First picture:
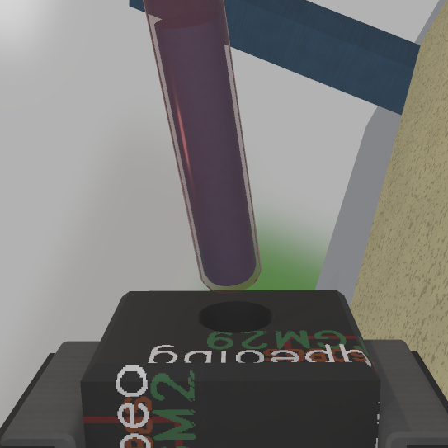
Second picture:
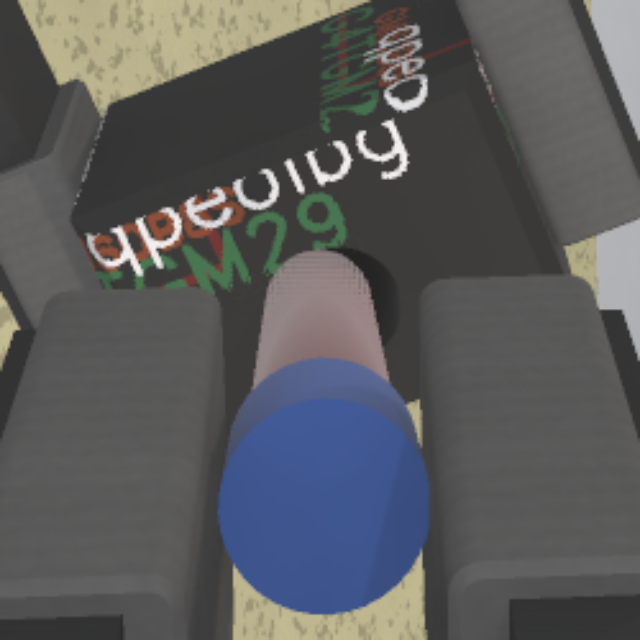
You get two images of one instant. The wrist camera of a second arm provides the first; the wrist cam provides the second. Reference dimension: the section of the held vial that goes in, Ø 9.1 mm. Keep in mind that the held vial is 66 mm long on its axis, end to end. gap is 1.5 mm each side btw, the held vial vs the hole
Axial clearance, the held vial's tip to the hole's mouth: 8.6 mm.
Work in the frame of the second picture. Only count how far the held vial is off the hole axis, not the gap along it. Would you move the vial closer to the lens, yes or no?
No
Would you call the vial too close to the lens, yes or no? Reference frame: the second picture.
Yes
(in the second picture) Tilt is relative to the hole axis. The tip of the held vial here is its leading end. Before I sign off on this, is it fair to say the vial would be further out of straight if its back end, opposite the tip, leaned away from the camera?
No
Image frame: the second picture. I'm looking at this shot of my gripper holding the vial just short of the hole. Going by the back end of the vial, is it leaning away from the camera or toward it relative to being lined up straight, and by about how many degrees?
Toward the camera, 17°
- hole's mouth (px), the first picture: (235, 316)
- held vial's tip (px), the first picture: (231, 275)
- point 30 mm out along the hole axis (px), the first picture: (233, 124)
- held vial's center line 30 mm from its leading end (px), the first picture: (196, 76)
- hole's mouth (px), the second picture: (335, 307)
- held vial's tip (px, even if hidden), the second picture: (318, 301)
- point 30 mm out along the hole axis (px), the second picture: (337, 487)
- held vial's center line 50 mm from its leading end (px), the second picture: (322, 433)
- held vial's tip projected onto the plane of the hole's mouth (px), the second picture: (318, 258)
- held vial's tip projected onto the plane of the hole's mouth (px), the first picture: (232, 330)
